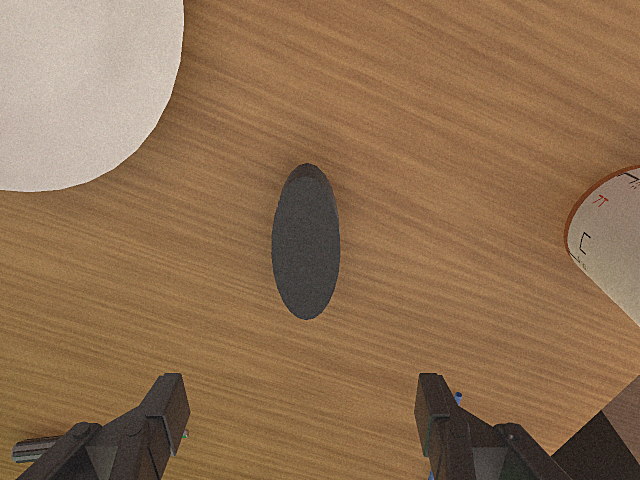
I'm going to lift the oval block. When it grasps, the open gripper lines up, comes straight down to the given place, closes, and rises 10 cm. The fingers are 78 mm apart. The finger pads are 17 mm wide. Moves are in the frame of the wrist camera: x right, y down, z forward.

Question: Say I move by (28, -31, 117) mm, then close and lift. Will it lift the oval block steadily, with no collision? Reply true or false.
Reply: false

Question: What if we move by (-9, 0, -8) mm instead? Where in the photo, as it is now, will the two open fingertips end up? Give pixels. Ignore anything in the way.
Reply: (152, 401) and (394, 402)

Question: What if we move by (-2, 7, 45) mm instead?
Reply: (215, 371) and (389, 370)

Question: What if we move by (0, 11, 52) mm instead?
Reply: (222, 375) and (390, 375)
